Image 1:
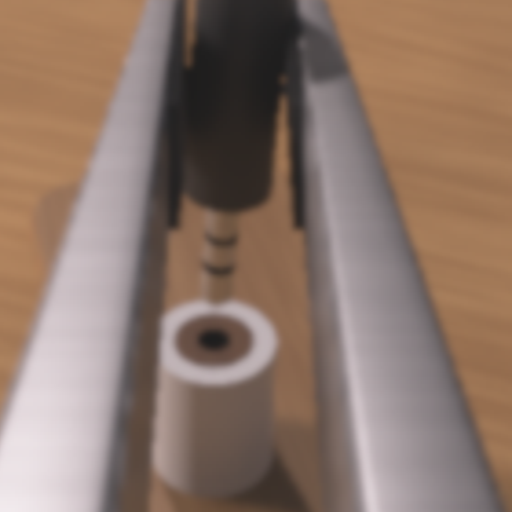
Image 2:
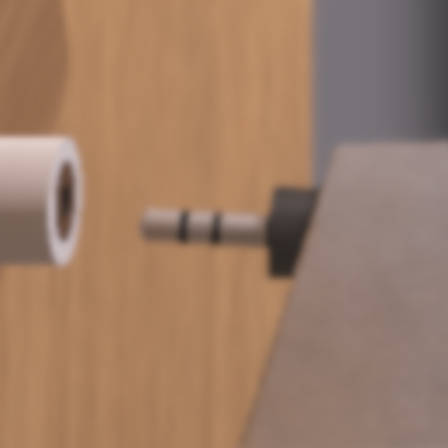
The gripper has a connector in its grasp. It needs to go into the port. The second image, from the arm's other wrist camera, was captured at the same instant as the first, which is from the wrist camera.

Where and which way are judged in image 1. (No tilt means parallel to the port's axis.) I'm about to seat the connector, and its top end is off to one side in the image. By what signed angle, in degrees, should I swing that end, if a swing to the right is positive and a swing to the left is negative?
-4°
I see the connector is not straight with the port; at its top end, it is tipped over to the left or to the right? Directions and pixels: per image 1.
It is tipped to the right.
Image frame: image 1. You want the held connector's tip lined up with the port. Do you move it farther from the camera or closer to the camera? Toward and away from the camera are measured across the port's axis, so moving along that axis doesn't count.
Farther
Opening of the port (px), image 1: (214, 340)
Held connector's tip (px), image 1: (216, 299)
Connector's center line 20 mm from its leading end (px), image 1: (231, 134)
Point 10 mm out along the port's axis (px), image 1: (215, 263)
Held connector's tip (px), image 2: (141, 225)
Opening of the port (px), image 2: (65, 200)
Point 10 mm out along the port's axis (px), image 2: (154, 199)
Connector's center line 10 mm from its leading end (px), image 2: (234, 229)
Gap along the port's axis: 9.6 mm
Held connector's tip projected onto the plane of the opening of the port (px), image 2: (52, 226)
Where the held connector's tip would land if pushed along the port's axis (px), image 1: (215, 374)
